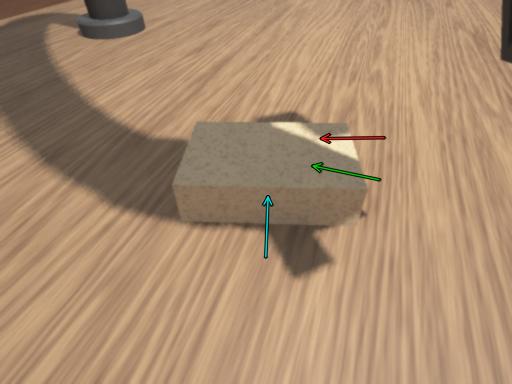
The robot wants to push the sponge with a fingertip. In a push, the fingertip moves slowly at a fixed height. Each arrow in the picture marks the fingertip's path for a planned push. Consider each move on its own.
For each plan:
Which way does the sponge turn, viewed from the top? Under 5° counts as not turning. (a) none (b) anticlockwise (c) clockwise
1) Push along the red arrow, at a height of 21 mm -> b
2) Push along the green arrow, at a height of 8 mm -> b
